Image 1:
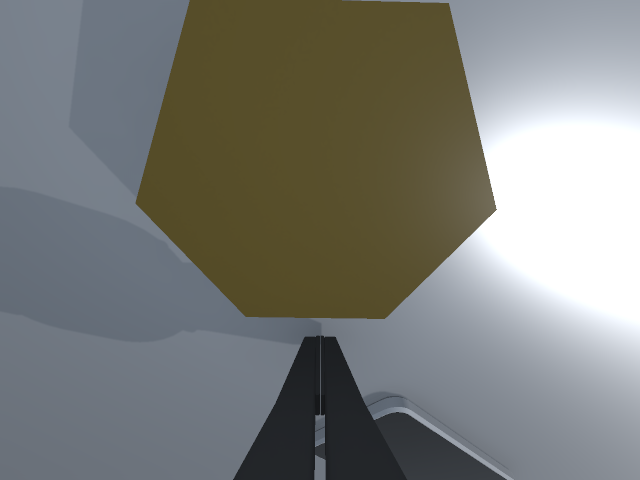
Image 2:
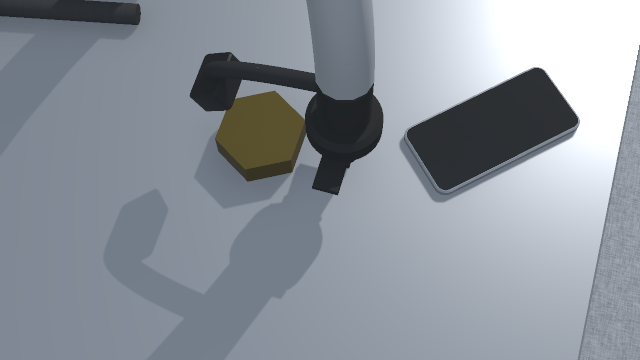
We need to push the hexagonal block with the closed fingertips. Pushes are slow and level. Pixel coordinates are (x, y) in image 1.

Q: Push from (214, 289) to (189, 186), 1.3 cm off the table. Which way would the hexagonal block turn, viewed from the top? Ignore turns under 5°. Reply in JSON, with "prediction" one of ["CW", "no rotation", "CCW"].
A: {"prediction": "CW"}
